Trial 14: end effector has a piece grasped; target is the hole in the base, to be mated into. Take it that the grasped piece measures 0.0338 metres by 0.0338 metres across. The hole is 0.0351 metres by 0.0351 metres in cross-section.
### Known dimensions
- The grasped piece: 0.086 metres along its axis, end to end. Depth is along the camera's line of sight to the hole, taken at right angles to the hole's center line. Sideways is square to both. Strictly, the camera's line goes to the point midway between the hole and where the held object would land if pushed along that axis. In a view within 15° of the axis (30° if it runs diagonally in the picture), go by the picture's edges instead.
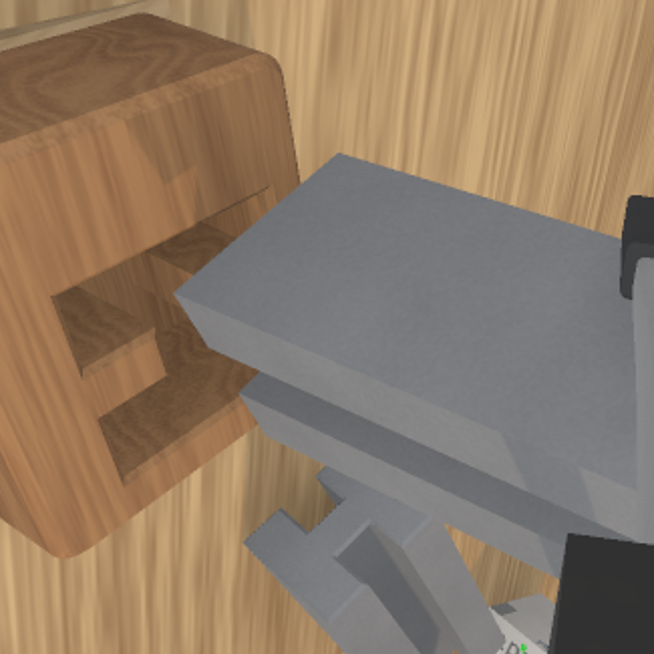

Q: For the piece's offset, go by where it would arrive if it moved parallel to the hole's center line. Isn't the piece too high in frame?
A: Yes

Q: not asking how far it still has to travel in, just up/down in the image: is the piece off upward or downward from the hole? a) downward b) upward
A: b

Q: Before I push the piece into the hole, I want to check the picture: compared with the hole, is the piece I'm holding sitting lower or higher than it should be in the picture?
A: higher

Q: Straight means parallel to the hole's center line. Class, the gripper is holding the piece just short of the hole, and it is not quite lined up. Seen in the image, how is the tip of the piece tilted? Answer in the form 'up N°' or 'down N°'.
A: down 2.7°

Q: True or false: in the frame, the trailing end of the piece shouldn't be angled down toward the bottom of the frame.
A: False

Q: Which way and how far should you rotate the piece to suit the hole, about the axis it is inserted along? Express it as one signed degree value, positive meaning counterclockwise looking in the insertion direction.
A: -13.0°

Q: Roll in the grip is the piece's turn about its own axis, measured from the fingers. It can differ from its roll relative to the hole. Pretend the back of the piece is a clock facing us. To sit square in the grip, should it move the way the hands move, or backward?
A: It should move the way the hands move, 29.7°.

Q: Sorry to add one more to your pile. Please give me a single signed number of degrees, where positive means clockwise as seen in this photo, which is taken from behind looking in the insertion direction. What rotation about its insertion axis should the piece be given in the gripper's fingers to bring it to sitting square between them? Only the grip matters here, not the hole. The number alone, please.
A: 29.7

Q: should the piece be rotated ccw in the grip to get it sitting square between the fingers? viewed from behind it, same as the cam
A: no

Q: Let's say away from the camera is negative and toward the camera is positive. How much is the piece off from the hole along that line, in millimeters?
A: -4 mm

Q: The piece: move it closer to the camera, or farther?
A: Closer

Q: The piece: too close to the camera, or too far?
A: Too far

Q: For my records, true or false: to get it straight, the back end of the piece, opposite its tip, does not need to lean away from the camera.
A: False

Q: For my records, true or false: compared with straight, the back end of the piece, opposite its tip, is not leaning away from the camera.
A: True

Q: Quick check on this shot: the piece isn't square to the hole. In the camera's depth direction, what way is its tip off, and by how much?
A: Away from the camera, 2.0°
